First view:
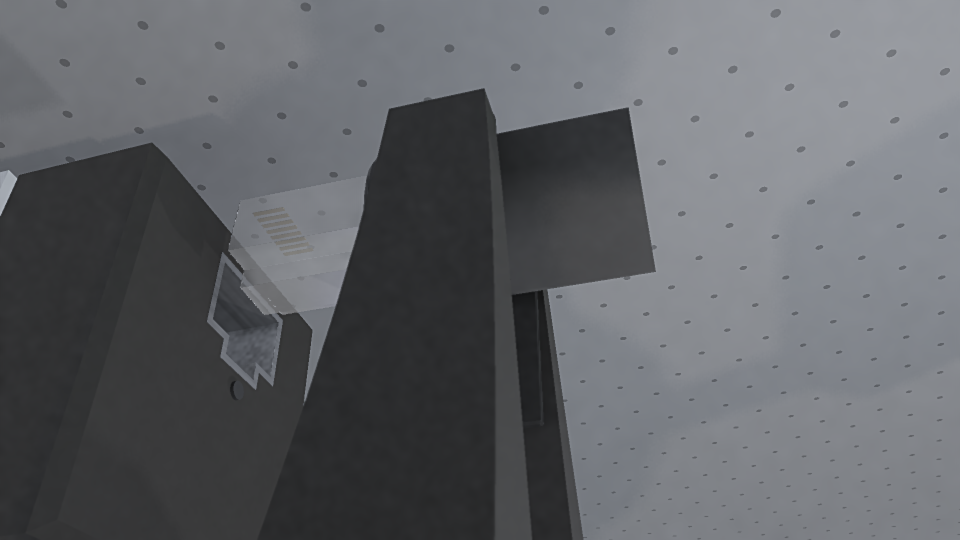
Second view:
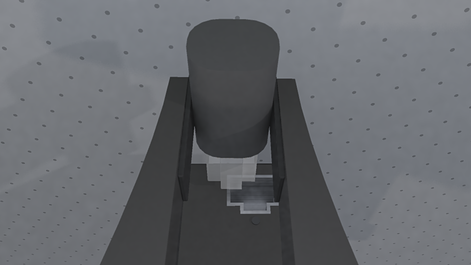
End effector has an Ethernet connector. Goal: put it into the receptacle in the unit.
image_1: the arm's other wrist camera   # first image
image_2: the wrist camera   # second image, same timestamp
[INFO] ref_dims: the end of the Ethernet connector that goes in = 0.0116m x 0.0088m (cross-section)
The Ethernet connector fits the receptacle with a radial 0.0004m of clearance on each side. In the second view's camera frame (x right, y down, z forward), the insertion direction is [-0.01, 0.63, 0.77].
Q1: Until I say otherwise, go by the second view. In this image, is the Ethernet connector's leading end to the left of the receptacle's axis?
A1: Yes
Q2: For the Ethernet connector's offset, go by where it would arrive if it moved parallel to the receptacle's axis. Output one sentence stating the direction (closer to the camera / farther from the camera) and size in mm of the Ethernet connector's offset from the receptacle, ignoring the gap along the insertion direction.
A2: The Ethernet connector is 2.9 mm farther from the camera.
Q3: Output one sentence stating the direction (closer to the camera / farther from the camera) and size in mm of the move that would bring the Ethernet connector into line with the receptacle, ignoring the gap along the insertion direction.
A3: Move it 2.9 mm closer to the camera.
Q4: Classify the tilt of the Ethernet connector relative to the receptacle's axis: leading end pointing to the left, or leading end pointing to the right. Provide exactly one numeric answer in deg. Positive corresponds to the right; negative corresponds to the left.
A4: 0
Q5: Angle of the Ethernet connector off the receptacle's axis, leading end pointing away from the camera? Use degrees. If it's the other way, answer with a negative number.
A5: 2
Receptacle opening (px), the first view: (248, 321)
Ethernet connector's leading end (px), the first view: (259, 259)
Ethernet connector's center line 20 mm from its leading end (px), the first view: (438, 227)
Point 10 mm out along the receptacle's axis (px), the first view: (331, 305)
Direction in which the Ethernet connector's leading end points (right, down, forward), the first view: [-0.96, 0.16, 0.21]
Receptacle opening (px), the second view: (254, 189)
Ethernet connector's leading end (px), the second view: (231, 170)
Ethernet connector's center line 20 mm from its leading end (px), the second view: (232, 119)
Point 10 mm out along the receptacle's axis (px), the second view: (256, 168)
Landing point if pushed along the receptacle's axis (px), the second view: (231, 179)
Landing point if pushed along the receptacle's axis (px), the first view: (225, 266)
